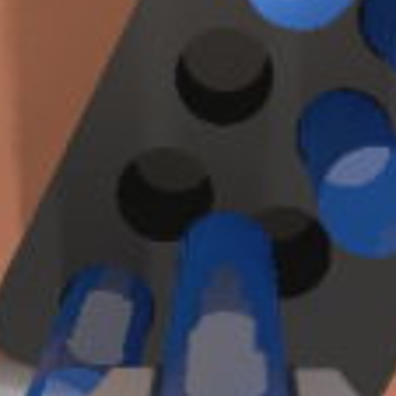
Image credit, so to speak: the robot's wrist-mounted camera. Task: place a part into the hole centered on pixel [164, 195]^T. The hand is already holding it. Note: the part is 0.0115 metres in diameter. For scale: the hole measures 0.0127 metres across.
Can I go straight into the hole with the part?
Not yet. Move the part 8 mm left and 5 mm up in the image. Then push it straight in.
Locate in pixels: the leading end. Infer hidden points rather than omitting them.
(225, 255)
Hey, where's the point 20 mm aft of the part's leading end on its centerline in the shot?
(225, 299)
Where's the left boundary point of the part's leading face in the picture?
(184, 255)
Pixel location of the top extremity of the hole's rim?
(164, 147)
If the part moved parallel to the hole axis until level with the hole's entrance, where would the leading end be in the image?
(225, 235)
